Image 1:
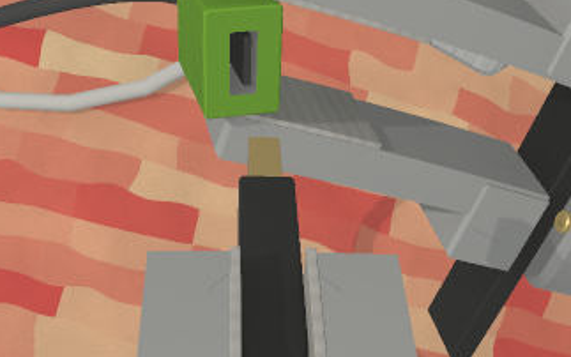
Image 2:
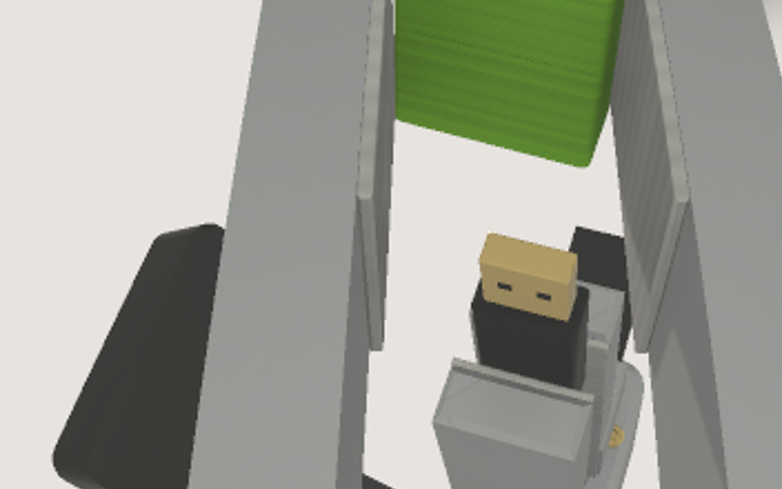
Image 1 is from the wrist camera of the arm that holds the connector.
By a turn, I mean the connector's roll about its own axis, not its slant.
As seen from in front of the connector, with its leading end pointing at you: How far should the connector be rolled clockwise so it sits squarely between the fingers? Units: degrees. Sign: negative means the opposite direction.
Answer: 0
